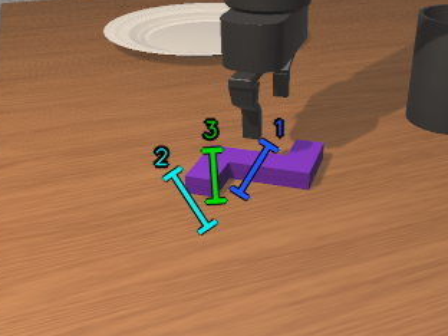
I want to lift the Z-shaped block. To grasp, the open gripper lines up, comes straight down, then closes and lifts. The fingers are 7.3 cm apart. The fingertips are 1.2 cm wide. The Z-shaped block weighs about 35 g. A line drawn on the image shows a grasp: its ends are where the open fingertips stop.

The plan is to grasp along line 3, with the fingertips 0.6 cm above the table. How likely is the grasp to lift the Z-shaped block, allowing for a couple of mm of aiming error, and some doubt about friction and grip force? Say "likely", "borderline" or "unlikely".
likely
